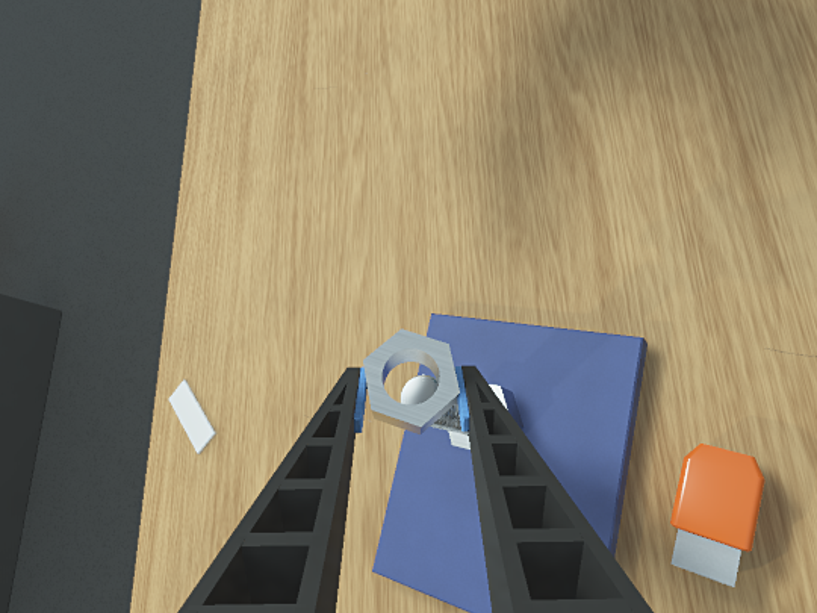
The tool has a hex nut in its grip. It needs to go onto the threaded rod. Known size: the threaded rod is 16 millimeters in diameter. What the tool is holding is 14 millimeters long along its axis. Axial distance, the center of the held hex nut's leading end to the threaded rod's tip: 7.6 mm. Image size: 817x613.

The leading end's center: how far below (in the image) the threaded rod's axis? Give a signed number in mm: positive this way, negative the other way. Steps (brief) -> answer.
Leading end at (411, 387), threaded rod at (419, 398)
Gap along the axis ≈ 7.6 mm
Pushed straight on, it lands at (422, 391)
Its miss has a component of 7.4 px up in the image
Scale that way ≈ 3.15 px/mm
Offset = 7.4 / 3.15 = 2.3 mm
Answer: -2.3
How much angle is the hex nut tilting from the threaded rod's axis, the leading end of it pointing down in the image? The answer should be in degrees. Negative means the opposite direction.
13
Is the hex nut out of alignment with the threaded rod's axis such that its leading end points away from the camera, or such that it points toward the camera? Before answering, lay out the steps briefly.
Leading end at (411, 387)
10 mm back along its center line: (411, 379)
If it were straight, that would be at (394, 382)
The difference has a component of 12.7 px toward the camera
At about 2.86 px/mm, that's 12.7 / 2.86 = 4.4 mm
Its rear end leans asin(4.4 / 10) = 26° that way, so its leading end points away from the camera
Answer: away
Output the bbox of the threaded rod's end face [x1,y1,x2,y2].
[400, 376, 439, 421]
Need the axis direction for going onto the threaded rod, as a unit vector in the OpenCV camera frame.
[0.49, 0.28, 0.83]
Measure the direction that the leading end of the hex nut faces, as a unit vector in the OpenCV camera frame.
[0.00, 0.37, 0.93]
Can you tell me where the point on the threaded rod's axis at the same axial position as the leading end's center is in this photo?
(408, 394)
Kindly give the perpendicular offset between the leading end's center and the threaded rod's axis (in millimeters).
2.4 mm
